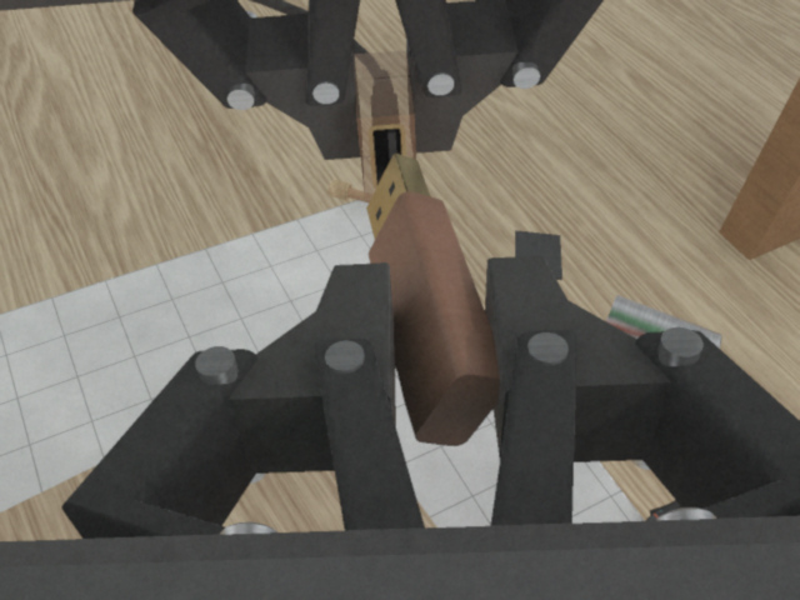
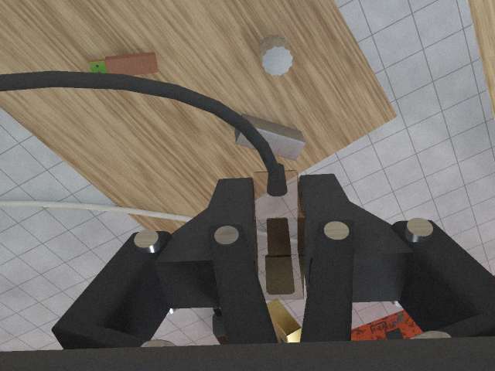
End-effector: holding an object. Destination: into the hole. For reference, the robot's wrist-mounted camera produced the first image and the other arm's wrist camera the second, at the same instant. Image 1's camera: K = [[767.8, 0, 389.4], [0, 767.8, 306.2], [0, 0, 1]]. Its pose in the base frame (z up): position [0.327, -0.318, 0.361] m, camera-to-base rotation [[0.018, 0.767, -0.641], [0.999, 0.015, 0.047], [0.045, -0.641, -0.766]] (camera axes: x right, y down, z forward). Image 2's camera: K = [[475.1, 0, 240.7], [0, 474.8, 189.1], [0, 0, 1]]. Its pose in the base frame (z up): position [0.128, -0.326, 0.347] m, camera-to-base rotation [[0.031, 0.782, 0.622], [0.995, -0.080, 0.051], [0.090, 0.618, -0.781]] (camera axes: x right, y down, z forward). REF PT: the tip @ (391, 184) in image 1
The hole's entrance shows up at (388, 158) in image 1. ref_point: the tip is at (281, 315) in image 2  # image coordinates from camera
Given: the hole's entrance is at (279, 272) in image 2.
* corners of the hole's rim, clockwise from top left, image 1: (372, 129), (400, 127), (403, 185), (377, 187)
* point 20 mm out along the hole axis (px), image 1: (394, 228)
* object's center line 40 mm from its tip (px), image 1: (445, 359)
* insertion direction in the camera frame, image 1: [-0.05, -0.71, 0.70]
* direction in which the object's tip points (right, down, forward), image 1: [-0.18, -0.70, 0.69]
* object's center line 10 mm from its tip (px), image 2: (286, 341)
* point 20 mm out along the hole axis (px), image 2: (280, 327)
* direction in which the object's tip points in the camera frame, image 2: [-0.20, -0.81, -0.55]
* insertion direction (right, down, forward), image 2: [-0.06, -0.83, -0.56]
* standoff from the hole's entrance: 11.9 mm
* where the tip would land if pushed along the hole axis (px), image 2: (280, 281)
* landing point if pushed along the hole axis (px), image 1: (388, 144)
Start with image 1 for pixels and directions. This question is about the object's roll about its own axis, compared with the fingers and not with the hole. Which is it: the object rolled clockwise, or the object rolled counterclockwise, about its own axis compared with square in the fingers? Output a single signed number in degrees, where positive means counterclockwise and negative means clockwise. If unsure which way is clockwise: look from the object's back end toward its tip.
-28
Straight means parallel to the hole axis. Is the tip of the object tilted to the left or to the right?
The tip is tilted to the left.
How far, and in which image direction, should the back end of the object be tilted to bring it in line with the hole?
8° to the left
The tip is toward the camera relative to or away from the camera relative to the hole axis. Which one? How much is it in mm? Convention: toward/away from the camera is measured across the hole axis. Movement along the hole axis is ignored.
toward, 2.9 mm
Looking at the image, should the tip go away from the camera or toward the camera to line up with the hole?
away
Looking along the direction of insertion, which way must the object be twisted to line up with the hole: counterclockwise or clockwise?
counterclockwise
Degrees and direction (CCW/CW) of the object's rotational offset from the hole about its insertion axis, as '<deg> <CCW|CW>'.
28 CW
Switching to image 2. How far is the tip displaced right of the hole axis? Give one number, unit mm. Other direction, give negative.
0.2
